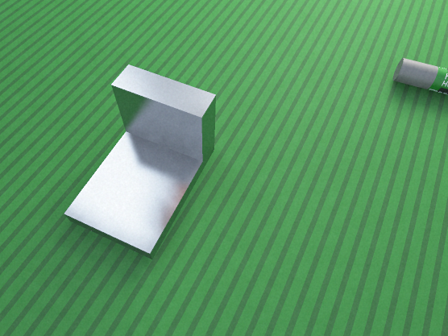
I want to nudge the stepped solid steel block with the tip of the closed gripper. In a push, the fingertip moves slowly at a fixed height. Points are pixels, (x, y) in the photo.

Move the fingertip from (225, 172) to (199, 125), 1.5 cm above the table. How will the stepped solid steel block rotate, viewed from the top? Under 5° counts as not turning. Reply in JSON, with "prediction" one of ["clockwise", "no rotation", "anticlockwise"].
{"prediction": "anticlockwise"}
